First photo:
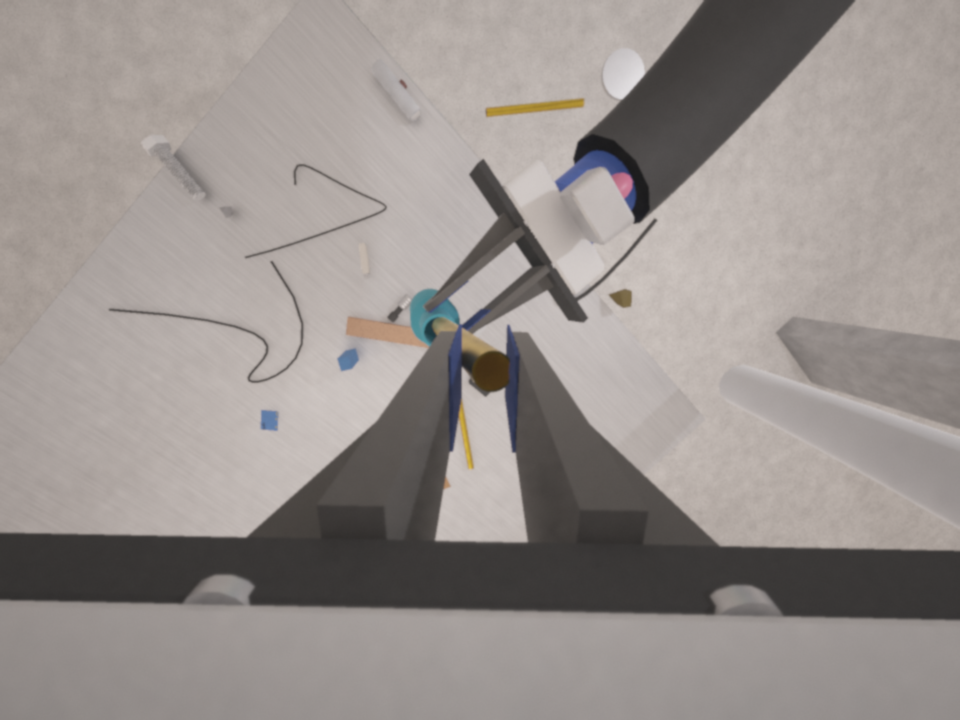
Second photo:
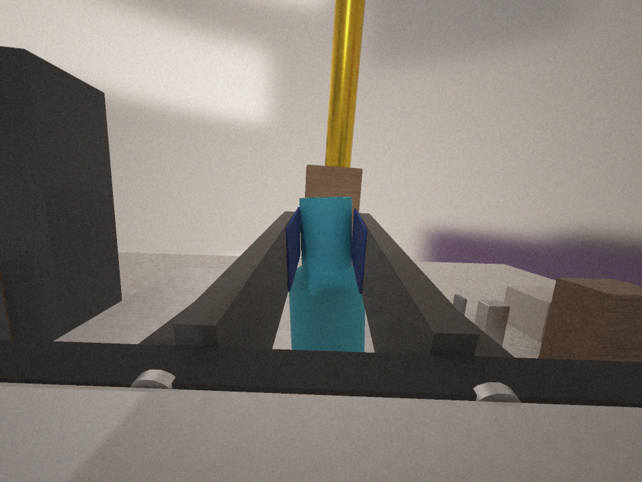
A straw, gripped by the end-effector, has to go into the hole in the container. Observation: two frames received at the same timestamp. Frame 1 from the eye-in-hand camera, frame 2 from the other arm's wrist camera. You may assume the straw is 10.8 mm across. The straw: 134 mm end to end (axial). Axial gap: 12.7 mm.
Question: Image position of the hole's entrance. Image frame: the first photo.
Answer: (439, 332)
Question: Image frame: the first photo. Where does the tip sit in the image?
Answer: (441, 325)
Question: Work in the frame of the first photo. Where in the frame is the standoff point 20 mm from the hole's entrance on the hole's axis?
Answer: (442, 339)
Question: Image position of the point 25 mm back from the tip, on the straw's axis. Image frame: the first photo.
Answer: (446, 329)
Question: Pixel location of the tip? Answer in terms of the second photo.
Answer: (337, 166)
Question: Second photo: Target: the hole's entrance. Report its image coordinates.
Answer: (325, 197)
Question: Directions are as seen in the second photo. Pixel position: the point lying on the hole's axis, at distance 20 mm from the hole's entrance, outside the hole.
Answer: (324, 150)
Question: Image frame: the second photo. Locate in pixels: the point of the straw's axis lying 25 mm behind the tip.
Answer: (342, 100)
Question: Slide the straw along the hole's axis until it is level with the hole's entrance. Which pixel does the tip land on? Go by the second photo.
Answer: (337, 197)
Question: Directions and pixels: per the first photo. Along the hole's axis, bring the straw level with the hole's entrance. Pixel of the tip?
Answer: (439, 321)
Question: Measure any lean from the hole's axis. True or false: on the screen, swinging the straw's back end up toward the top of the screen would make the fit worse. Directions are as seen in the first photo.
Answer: True
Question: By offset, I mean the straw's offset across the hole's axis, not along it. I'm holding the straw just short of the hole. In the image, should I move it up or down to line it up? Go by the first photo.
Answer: down
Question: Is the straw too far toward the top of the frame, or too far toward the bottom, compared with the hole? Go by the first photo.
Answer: Too far toward the top
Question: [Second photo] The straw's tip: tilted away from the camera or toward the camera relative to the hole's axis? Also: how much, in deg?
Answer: Away, 4°
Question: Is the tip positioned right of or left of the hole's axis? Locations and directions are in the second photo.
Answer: Right
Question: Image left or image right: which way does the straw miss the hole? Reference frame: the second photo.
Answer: Image right
